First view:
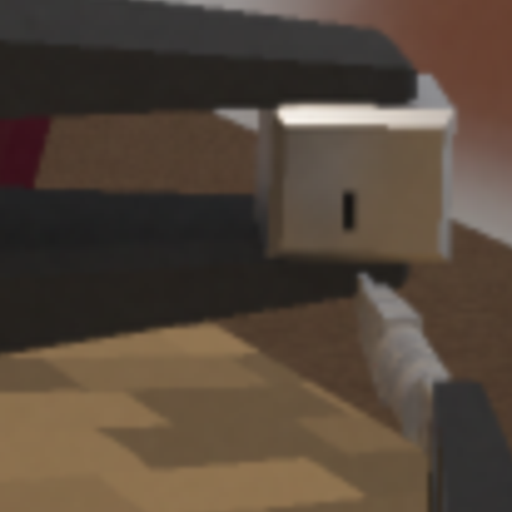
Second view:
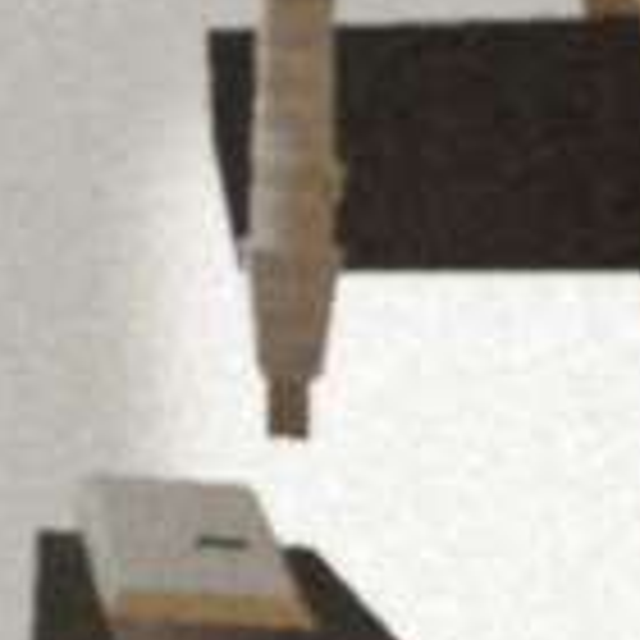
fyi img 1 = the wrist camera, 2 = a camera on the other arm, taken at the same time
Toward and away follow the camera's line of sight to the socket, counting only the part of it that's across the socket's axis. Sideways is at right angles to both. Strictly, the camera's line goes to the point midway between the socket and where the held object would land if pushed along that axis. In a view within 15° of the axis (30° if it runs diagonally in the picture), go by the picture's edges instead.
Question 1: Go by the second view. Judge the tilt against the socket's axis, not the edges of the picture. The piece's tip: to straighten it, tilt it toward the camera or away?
Away, by 5°.

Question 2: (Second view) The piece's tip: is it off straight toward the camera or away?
Toward, by 5°.

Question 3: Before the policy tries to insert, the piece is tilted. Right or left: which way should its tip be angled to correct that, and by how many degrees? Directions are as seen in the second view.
Left, 2 degrees

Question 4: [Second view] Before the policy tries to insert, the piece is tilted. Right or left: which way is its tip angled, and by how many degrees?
Right, 2 degrees

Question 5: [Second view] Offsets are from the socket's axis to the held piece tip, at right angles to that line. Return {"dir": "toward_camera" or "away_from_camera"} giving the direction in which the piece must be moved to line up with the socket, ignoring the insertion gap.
{"dir": "toward_camera"}

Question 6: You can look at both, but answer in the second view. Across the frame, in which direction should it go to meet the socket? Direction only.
left

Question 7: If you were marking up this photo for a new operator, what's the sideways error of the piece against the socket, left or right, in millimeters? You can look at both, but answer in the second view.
Right, 5 mm

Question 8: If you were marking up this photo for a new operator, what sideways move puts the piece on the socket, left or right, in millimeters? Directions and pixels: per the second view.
Left, 5 mm
